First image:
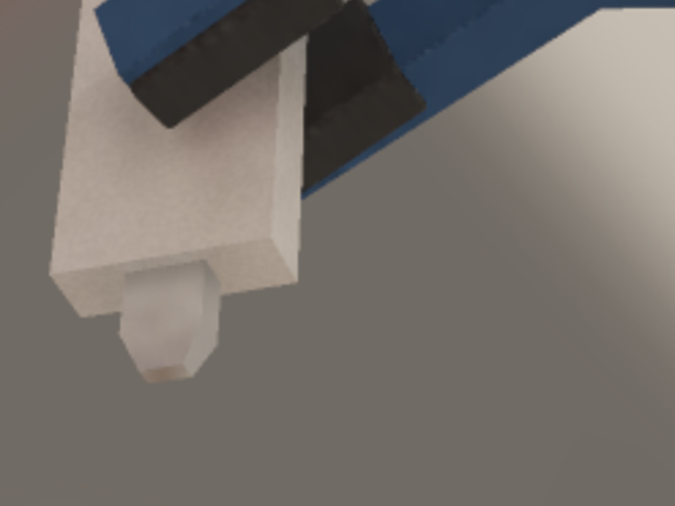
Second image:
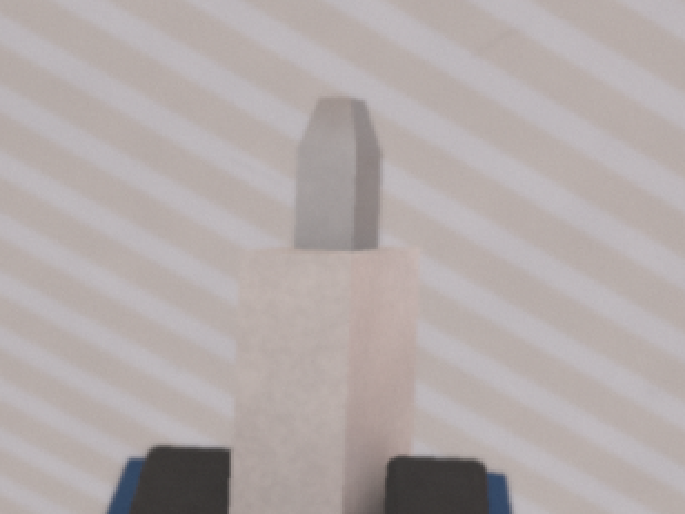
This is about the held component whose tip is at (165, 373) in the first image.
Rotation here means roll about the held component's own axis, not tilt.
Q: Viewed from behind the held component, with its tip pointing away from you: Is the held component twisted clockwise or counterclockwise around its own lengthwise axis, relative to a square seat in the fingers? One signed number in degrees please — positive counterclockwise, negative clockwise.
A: 12

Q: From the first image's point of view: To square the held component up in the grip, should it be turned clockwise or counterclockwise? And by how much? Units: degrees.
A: 12° counterclockwise

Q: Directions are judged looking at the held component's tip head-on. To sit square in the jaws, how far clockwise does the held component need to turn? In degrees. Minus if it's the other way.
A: -12

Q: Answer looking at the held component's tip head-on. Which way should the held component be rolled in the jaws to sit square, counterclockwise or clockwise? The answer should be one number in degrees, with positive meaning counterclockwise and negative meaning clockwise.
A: 12
